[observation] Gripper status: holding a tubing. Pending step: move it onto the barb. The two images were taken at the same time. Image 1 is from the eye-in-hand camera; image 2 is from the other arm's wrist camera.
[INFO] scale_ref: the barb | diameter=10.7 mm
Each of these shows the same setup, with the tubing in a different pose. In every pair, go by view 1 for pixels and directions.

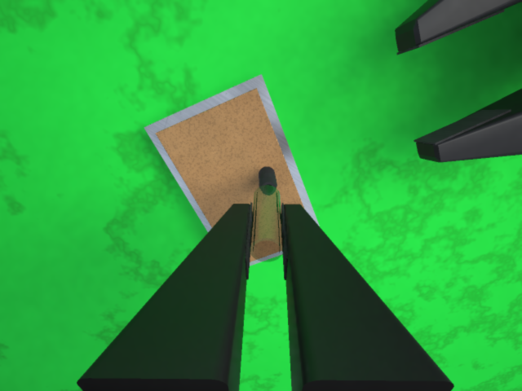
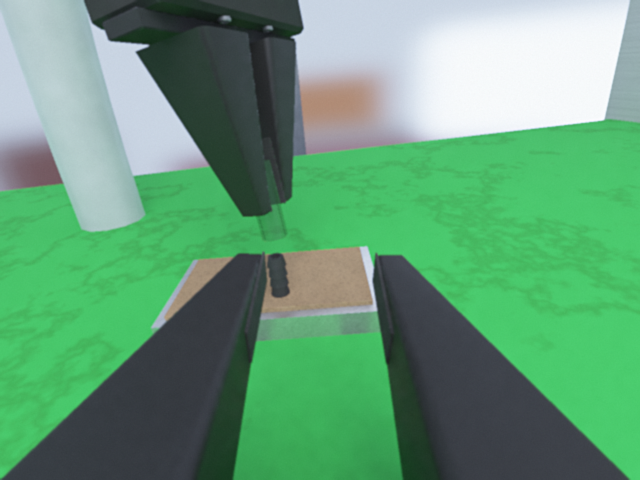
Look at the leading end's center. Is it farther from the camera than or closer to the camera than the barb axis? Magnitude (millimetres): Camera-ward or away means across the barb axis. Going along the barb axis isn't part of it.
0.9 mm closer

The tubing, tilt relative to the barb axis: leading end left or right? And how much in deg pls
4° right

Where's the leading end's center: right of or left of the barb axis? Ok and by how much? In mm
1.3 mm left

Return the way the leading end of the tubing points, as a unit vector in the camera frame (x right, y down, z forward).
[0.00, -0.56, 0.83]

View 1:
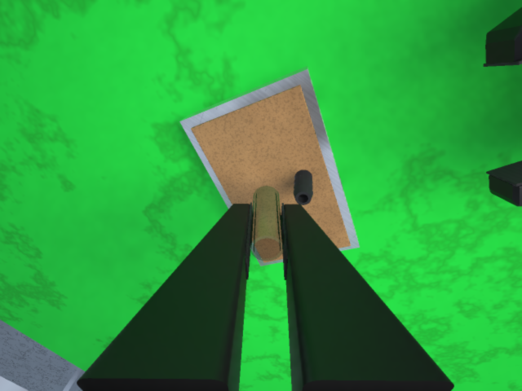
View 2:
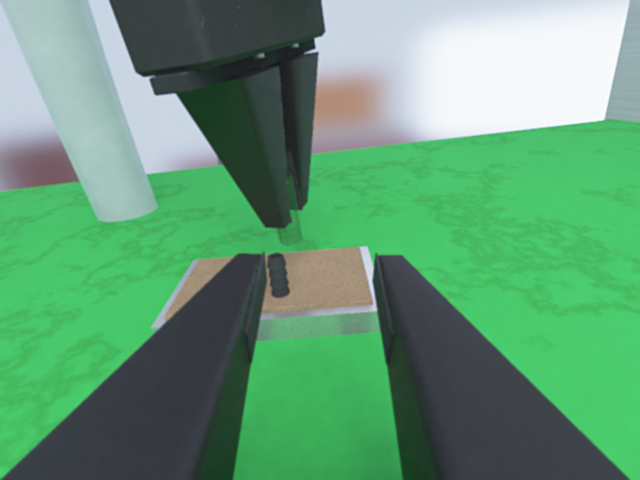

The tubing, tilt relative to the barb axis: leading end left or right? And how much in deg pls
8° left

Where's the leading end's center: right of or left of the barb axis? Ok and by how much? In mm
19.3 mm left

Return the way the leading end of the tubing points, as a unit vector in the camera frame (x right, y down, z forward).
[-0.01, -0.53, 0.85]

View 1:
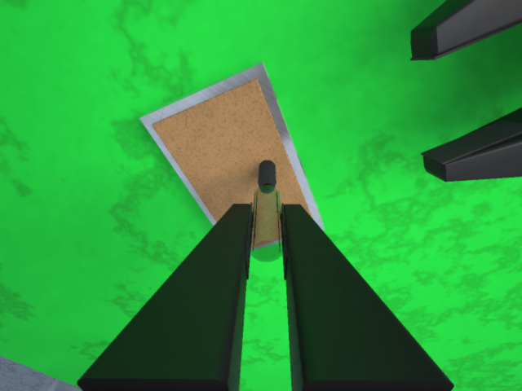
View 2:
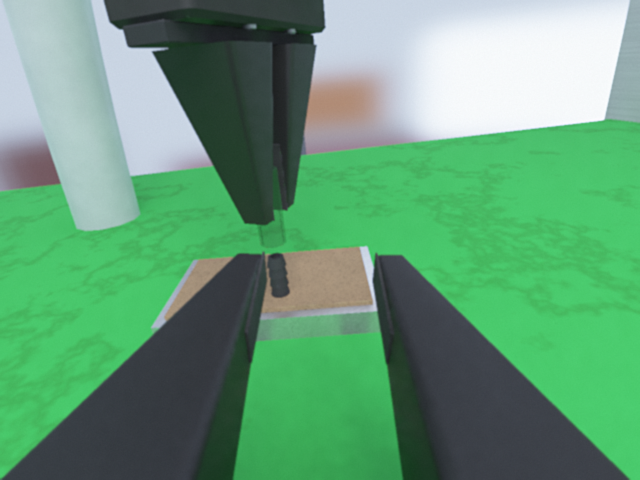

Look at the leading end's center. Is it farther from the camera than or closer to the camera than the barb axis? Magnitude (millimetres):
0.0 mm

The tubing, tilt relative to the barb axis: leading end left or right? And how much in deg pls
0°

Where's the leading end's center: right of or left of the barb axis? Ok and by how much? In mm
0.0 mm

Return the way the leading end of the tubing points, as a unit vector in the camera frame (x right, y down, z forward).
[0.00, -0.56, 0.83]

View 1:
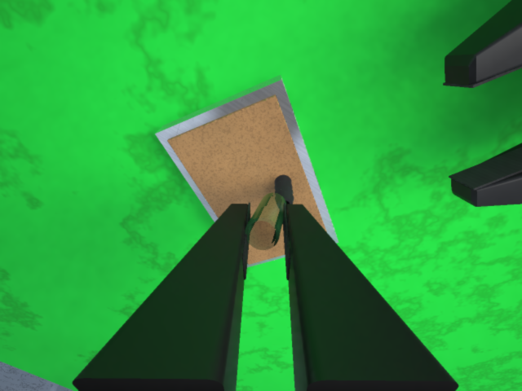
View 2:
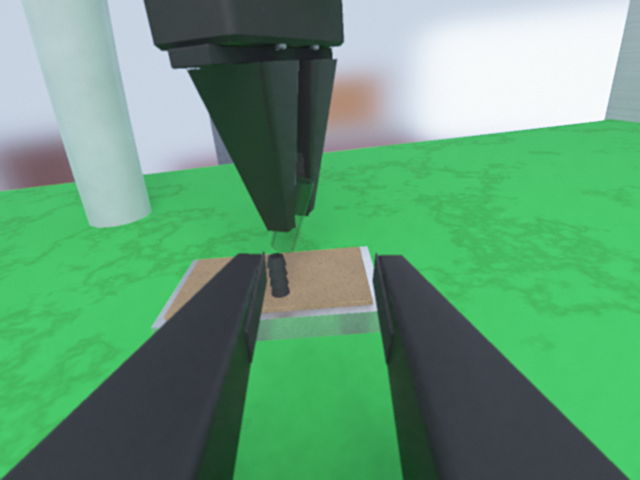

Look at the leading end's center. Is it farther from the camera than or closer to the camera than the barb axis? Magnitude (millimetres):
1.9 mm closer

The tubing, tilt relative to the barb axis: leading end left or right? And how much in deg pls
6° right

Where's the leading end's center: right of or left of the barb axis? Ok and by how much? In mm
6.1 mm left

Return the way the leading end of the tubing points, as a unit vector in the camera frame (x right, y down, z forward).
[0.14, -0.25, 0.96]
